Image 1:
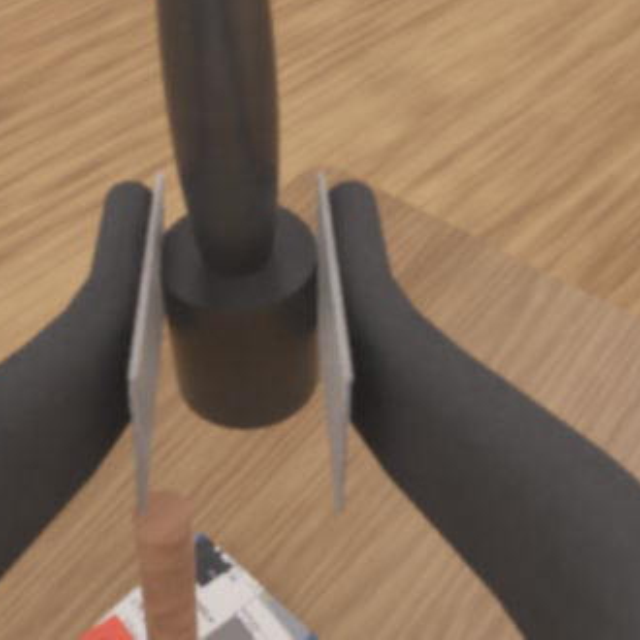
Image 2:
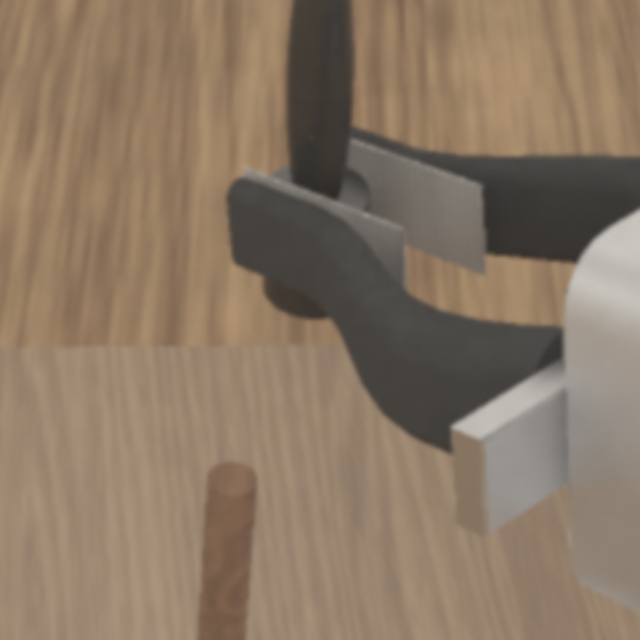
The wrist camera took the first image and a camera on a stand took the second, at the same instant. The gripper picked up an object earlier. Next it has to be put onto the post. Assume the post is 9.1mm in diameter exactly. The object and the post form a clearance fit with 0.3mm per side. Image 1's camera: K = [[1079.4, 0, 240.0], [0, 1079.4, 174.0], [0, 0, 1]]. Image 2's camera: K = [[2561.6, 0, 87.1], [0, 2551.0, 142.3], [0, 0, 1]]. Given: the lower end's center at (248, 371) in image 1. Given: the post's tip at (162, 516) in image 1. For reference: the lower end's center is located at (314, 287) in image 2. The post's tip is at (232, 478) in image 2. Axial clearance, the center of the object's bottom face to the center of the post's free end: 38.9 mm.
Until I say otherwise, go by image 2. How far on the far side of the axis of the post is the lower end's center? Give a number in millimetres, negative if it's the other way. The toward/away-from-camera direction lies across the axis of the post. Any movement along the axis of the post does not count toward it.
6.4
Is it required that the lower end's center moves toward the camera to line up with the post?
Yes
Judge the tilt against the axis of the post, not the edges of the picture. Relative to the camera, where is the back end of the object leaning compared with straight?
Toward the camera
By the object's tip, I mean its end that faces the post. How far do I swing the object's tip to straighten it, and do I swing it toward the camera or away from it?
3°, toward the camera
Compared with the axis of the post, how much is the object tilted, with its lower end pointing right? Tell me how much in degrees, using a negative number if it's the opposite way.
3
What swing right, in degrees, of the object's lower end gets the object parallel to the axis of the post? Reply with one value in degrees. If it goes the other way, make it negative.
-3
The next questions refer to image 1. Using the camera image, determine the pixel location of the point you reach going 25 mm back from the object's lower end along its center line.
(233, 222)
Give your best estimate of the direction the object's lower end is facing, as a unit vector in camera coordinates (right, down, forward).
[0.07, 0.76, 0.65]
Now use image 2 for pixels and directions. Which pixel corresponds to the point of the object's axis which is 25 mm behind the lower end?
(317, 171)
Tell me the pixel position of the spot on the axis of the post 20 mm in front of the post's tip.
(238, 391)
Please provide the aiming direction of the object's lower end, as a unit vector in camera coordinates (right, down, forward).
[0.03, 0.81, 0.59]
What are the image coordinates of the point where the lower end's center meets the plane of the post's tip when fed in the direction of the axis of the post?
(299, 460)
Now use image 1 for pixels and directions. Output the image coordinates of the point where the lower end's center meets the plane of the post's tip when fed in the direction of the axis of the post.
(246, 542)
